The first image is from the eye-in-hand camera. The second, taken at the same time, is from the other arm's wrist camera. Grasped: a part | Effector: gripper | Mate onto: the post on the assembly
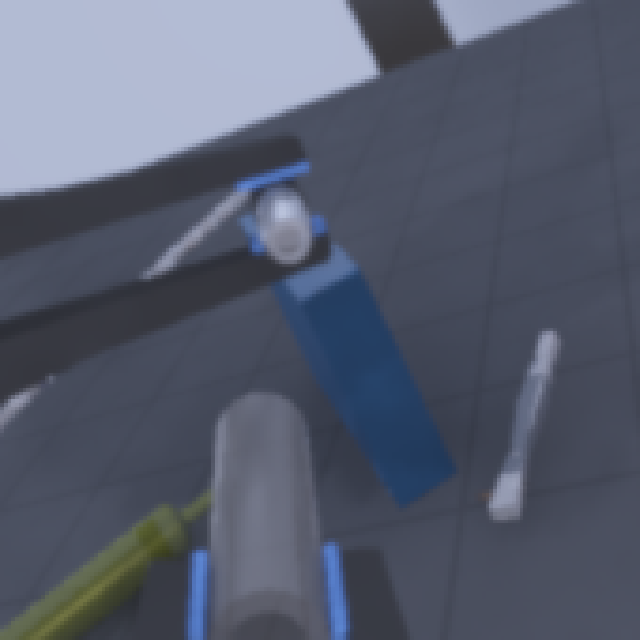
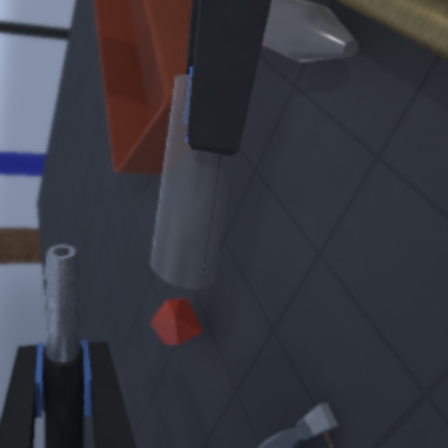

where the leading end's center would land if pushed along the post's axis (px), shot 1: (261, 433)
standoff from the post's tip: 1.2 mm
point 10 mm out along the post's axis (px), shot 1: (292, 252)
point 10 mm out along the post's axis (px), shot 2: (61, 217)
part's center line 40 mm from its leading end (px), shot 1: (267, 600)
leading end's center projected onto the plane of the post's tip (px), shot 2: (182, 274)
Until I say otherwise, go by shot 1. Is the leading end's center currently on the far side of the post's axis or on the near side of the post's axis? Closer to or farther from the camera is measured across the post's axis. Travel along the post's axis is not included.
far side
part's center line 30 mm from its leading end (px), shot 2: (198, 156)
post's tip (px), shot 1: (288, 240)
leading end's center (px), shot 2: (182, 270)
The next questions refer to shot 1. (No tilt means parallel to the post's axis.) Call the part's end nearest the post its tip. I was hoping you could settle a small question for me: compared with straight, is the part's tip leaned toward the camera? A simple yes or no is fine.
Yes
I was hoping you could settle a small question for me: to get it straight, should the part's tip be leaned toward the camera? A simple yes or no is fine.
No
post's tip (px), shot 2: (61, 251)
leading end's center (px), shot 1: (261, 436)
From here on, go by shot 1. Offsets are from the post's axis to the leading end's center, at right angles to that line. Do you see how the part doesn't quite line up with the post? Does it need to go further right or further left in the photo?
It needs to go further right.
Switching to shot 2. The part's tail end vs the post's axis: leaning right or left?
right
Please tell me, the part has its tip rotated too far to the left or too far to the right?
Too far to the left.
